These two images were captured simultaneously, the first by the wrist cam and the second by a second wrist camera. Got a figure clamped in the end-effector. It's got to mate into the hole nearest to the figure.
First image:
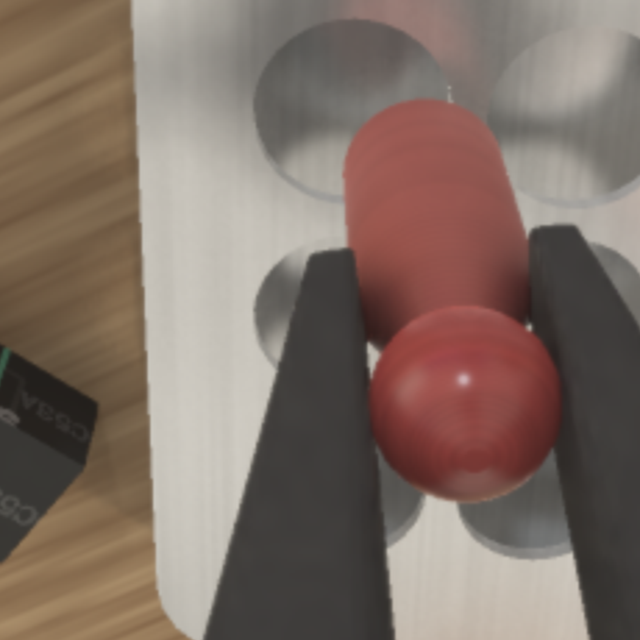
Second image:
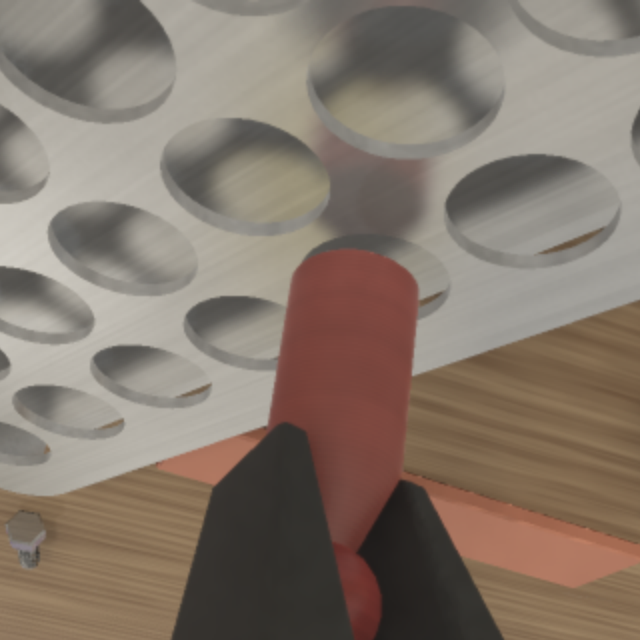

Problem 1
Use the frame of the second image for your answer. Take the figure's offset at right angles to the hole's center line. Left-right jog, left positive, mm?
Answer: -2.3 mm

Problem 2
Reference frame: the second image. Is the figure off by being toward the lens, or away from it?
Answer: Toward the lens, 7.1 mm.

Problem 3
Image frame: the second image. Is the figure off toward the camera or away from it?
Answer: toward
